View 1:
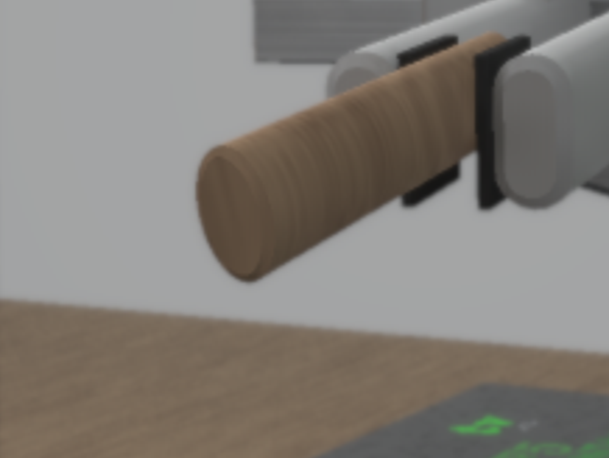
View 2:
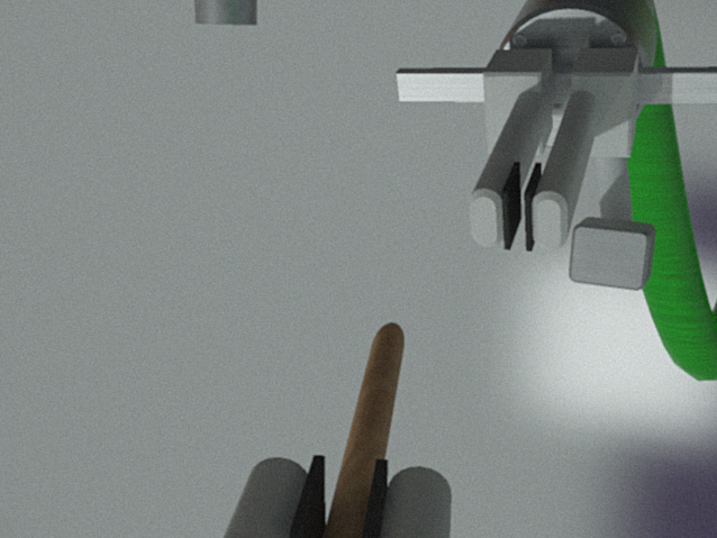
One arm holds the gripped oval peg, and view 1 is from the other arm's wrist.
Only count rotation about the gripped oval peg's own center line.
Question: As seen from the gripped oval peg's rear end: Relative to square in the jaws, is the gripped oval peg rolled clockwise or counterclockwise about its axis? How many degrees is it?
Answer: 13 degrees clockwise
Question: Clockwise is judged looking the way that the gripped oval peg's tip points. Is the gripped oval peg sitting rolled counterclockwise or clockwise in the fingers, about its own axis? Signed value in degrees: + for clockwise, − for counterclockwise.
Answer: 13
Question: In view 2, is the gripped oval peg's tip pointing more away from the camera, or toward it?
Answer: Away
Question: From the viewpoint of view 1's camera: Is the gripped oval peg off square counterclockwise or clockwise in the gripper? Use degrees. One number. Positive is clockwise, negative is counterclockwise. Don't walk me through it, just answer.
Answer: -13
